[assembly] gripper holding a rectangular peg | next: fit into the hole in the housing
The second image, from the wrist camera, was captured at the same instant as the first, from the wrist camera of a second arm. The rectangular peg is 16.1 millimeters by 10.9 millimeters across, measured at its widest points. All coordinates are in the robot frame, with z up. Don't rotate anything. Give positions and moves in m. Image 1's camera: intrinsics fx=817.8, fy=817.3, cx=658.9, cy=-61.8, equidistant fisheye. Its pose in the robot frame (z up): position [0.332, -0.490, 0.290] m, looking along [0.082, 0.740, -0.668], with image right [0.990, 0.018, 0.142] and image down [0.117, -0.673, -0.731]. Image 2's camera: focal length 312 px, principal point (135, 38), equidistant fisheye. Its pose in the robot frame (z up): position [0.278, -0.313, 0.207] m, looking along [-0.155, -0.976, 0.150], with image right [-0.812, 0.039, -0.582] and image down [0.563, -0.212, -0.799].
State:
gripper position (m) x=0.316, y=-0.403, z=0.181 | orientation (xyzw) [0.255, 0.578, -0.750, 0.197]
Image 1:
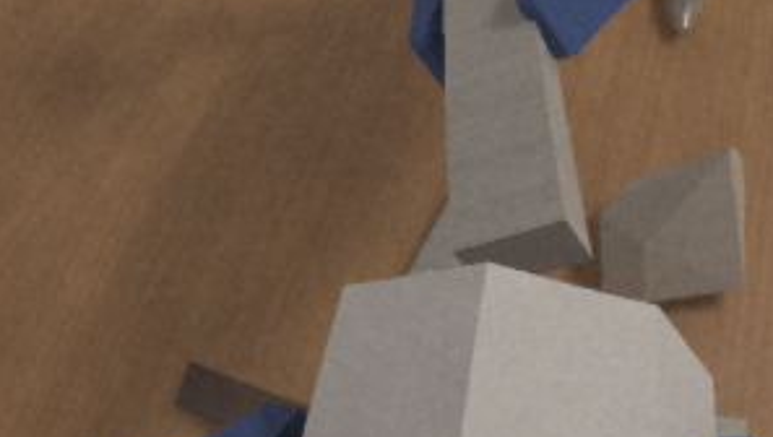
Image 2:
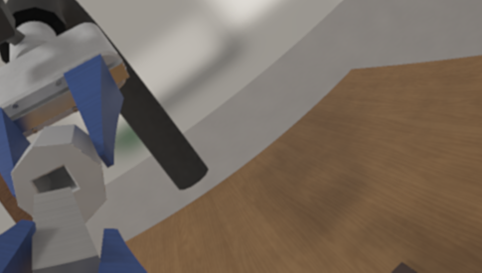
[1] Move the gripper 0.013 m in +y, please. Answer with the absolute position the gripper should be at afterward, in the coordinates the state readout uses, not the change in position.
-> x=0.316, y=-0.390, z=0.181

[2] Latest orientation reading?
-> [0.255, 0.578, -0.750, 0.197]
